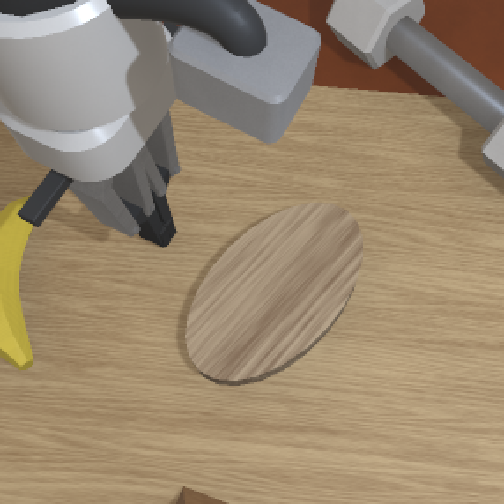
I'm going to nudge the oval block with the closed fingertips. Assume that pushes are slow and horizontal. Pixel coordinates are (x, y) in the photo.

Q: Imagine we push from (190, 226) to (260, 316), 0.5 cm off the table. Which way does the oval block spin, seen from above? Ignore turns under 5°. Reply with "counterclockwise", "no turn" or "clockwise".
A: counterclockwise
